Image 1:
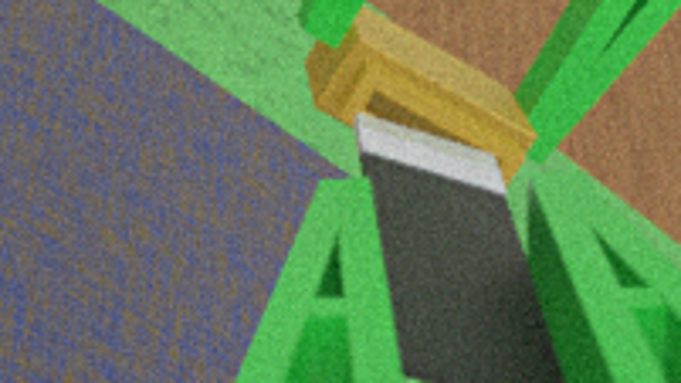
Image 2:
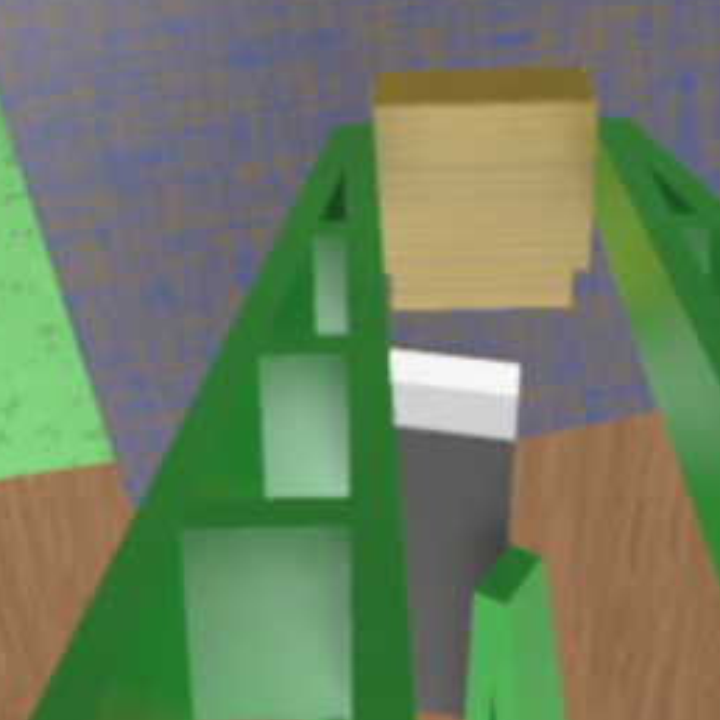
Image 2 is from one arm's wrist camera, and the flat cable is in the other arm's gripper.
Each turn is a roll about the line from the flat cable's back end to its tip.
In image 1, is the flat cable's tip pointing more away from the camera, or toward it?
Away
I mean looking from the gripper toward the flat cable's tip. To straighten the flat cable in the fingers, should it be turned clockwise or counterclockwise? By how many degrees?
Counterclockwise, 20°
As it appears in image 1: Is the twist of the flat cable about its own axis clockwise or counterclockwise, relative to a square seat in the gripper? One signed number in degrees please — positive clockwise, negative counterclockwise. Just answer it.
20
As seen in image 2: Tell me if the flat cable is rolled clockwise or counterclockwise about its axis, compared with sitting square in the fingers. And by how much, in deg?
Counterclockwise, 20°
